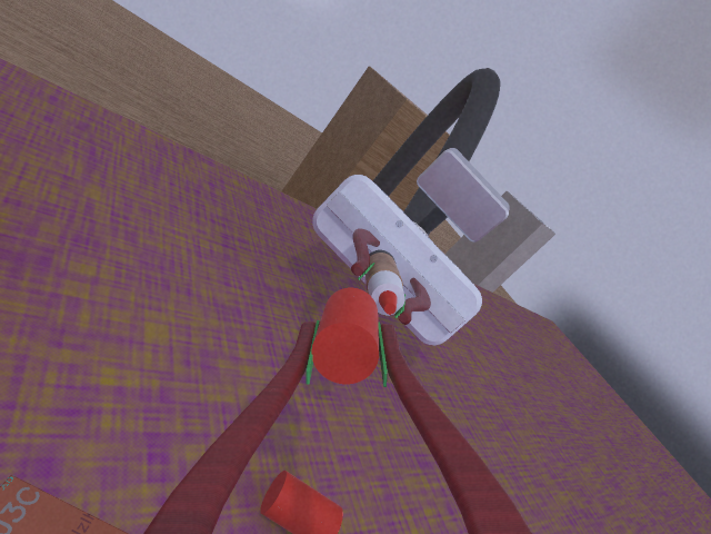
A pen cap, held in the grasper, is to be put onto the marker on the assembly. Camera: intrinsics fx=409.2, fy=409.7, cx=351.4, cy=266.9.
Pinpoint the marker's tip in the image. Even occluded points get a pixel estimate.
[390, 309]
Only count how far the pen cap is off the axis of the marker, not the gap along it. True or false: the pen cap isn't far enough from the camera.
True
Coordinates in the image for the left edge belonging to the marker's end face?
[384, 309]
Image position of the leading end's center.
[351, 312]
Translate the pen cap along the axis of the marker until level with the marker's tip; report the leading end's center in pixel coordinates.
[351, 307]
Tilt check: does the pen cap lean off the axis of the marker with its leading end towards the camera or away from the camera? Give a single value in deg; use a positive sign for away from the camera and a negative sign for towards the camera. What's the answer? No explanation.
0.5
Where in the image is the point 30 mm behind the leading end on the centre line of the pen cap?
[345, 349]
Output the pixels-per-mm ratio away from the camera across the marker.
2.4
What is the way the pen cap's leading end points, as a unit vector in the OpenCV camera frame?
[0.05, -0.26, 0.96]
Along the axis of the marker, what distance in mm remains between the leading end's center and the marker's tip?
5.5 mm
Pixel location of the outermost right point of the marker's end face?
[396, 308]
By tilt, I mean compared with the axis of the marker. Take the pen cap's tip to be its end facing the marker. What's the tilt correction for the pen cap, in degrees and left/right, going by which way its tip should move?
2.7° left
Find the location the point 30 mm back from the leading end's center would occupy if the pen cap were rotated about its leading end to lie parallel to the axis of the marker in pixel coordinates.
[350, 349]
